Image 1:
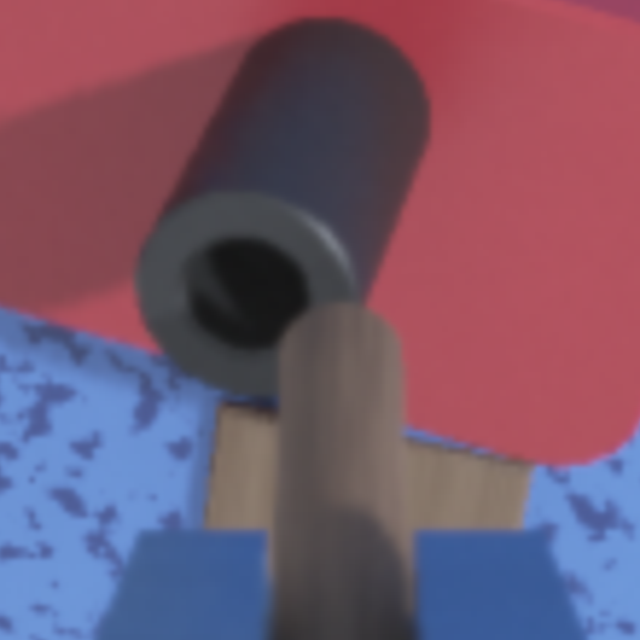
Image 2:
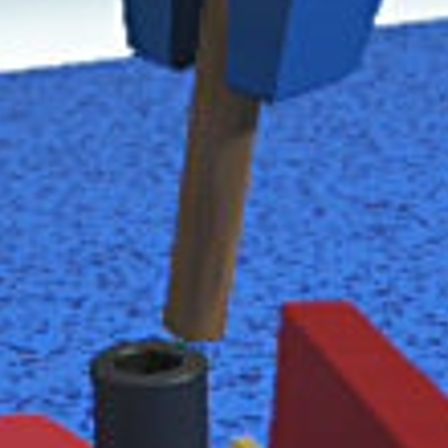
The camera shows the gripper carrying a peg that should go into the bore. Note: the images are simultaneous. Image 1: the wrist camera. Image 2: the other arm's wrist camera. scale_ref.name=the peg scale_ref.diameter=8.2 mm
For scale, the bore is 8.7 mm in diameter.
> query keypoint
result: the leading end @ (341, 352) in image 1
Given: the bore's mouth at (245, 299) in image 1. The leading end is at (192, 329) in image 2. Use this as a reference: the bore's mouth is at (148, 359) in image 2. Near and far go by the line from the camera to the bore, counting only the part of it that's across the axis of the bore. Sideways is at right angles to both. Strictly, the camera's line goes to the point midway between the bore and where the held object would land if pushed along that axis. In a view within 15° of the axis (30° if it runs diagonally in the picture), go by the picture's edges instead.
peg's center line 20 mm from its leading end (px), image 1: (341, 510)
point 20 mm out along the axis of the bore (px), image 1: (179, 442)
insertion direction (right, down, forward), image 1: [0.18, -0.56, 0.81]
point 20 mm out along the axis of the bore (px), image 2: (143, 220)
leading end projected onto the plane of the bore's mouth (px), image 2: (193, 374)
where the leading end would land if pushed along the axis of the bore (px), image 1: (358, 309)
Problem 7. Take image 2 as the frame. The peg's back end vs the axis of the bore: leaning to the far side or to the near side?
near side
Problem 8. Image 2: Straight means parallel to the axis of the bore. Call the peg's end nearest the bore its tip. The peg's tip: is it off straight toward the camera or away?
Away, by 7°.
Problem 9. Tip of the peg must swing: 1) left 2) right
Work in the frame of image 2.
2
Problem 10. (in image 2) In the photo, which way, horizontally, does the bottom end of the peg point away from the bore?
Left
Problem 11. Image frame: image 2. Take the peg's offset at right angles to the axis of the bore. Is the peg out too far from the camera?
No
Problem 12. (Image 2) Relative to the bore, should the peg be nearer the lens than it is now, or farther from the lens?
Farther
